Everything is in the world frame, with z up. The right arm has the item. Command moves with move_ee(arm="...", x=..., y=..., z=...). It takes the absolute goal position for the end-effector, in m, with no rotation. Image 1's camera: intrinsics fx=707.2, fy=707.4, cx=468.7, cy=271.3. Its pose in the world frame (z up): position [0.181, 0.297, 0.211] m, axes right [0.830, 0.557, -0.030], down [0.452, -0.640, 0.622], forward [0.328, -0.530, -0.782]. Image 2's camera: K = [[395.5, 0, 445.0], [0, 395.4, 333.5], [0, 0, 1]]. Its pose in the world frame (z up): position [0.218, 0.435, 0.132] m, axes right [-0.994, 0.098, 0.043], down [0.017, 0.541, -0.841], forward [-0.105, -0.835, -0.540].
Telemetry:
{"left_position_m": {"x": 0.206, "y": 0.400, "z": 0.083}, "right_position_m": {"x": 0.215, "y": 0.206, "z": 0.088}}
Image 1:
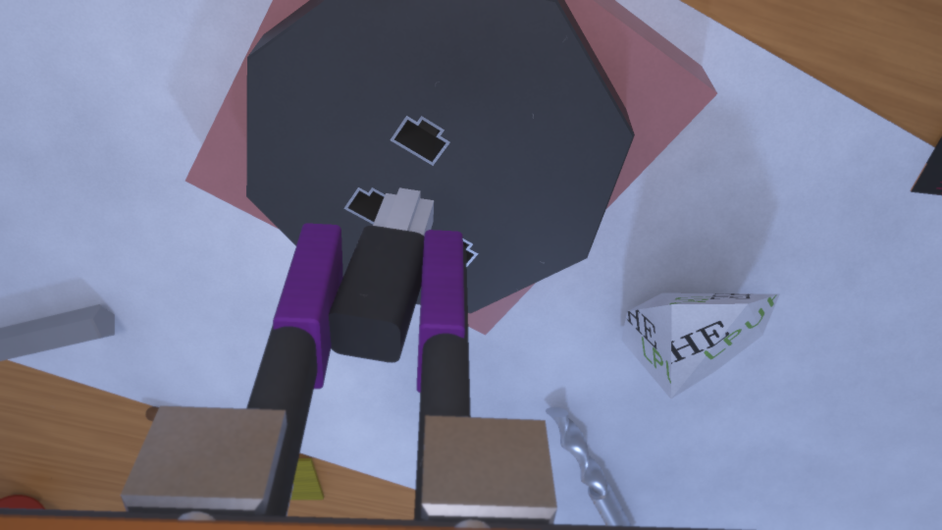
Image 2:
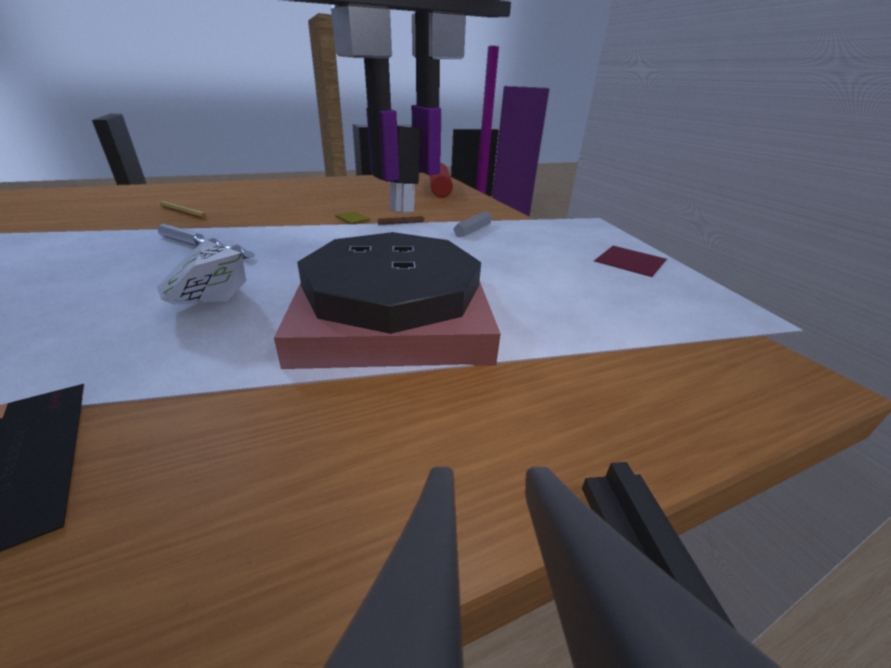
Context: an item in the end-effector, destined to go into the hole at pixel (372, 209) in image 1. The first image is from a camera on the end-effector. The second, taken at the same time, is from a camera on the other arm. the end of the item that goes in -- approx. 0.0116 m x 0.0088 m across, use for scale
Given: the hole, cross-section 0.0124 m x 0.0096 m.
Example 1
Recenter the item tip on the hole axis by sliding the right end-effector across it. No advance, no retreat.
move_ee(arm="right", x=0.215, y=0.179, z=0.088)
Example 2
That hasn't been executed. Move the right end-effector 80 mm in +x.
move_ee(arm="right", x=0.295, y=0.206, z=0.088)
